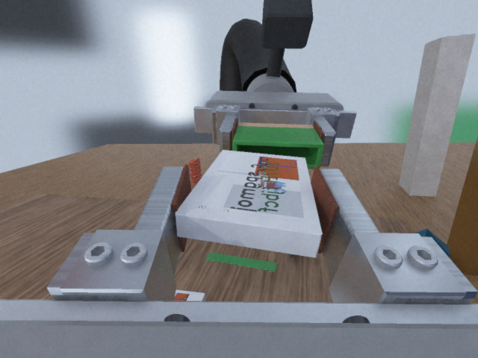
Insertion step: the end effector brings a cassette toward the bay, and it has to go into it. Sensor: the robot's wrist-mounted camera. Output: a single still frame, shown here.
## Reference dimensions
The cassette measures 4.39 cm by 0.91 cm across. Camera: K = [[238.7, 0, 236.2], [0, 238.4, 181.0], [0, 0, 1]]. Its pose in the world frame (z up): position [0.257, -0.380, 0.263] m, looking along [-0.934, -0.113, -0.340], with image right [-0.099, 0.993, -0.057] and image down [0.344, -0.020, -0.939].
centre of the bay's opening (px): [276, 155]
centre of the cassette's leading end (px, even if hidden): [262, 161]
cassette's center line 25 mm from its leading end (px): [257, 180]
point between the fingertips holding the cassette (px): [250, 188]
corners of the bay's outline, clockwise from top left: [237, 145], [318, 148], [315, 165], [237, 161]
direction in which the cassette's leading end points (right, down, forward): [0.18, -0.42, 0.89]
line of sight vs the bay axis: 25°
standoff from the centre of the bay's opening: 8.8 mm
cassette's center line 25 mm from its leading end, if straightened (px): [262, 185]
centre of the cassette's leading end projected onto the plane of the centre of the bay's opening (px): [262, 154]
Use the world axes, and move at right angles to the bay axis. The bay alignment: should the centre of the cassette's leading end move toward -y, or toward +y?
+y
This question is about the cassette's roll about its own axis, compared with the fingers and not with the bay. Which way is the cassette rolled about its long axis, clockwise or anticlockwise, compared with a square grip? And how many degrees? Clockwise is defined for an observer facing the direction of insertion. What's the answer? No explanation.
1° clockwise
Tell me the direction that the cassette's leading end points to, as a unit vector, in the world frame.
[-0.99, 0.09, 0.09]
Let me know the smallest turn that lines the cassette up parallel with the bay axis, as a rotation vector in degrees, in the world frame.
[1, 6, 5]
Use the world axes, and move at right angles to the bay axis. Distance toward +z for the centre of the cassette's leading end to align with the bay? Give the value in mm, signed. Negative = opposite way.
-0.8
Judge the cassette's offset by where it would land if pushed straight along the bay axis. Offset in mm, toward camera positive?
1.3 mm
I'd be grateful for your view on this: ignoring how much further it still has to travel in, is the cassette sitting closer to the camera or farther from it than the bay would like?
closer
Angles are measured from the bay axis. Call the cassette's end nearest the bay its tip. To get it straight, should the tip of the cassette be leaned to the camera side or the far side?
Lean it 6° to the camera side.
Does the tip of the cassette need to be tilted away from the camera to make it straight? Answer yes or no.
no
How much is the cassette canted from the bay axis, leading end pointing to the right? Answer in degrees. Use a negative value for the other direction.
+5
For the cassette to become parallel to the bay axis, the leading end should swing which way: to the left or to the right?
left
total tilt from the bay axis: 8°
